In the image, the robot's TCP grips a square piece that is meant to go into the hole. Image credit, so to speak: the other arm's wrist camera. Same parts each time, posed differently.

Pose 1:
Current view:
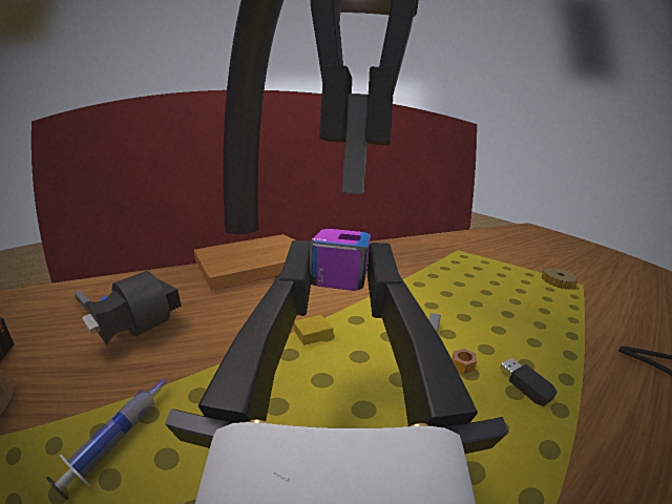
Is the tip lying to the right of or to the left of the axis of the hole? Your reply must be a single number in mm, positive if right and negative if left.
0
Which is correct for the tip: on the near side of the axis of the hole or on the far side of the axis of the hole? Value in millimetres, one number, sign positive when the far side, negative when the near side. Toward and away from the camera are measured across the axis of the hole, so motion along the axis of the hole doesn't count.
0
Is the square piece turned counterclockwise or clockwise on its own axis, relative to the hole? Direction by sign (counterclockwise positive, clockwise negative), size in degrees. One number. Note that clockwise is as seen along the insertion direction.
0.0
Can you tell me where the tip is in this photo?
(353, 193)
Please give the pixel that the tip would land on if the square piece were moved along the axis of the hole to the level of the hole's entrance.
(349, 237)

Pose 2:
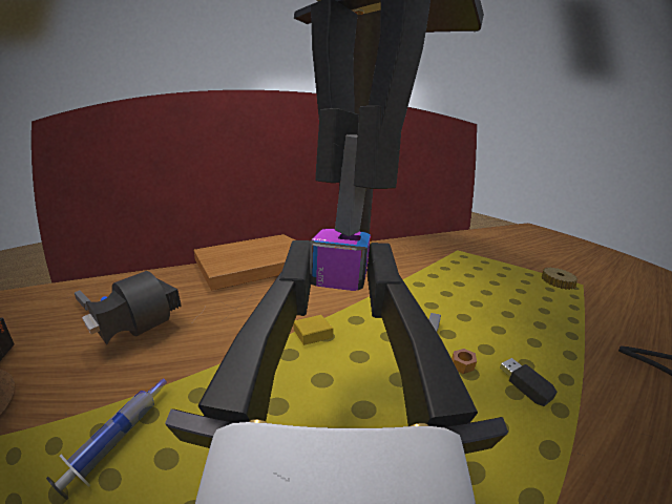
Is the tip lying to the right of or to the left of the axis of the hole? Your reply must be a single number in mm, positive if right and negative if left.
-2
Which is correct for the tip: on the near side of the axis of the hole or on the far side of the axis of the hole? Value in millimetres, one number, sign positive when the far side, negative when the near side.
+2
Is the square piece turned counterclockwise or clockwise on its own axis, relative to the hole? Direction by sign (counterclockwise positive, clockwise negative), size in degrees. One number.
-29.3
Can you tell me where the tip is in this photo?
(347, 231)
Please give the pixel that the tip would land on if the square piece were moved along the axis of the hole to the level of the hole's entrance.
(346, 235)

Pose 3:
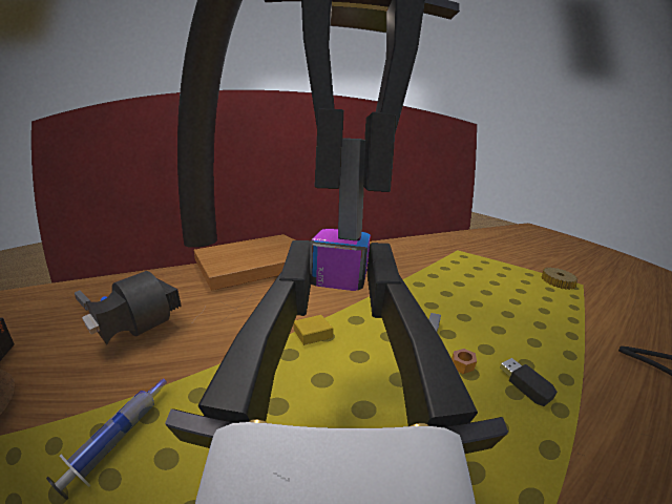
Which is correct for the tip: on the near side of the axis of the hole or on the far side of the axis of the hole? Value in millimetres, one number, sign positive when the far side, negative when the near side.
-2
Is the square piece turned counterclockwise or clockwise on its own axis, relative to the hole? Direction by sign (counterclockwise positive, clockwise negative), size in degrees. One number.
-13.2
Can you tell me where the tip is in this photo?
(349, 237)
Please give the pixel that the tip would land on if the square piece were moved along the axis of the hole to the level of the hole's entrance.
(349, 238)
